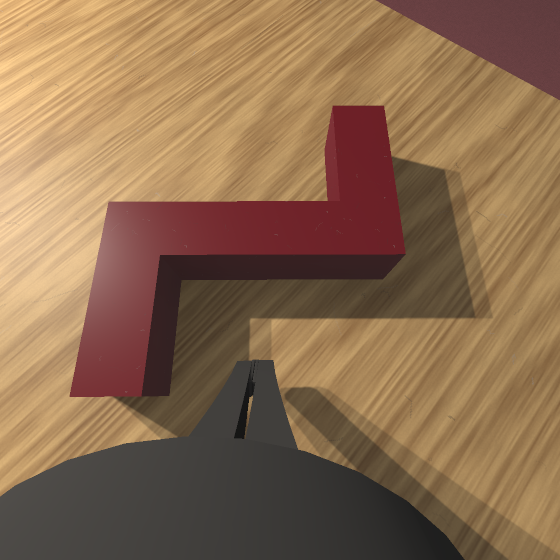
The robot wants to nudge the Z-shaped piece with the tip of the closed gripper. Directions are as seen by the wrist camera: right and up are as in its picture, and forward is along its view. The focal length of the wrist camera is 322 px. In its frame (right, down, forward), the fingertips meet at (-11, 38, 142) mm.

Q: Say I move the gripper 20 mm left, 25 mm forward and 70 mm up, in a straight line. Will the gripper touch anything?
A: Yes.
